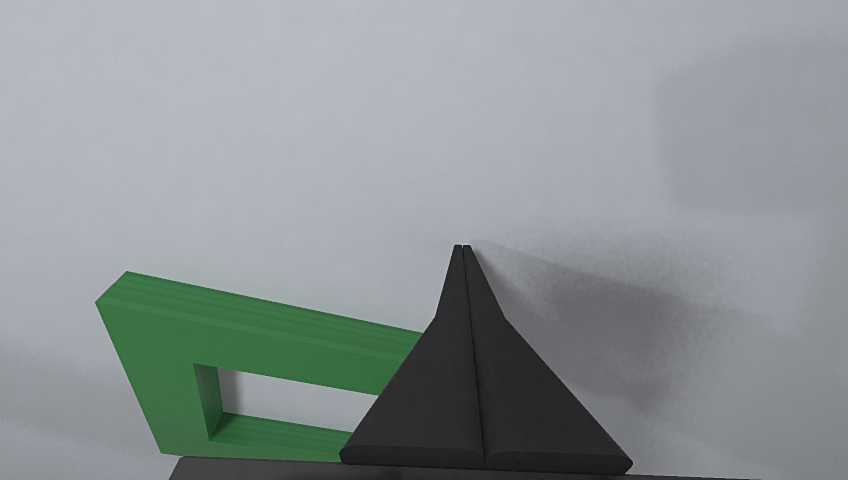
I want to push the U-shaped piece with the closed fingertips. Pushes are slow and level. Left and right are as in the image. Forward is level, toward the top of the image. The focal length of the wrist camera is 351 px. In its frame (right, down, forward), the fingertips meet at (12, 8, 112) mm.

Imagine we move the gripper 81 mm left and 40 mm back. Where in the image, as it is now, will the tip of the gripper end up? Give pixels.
(248, 334)

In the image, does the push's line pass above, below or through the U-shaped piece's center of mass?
Above it

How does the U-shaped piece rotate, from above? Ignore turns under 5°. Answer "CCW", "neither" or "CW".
CCW

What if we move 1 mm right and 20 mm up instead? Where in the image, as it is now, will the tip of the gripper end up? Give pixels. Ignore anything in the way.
(467, 313)

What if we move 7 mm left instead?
(437, 263)
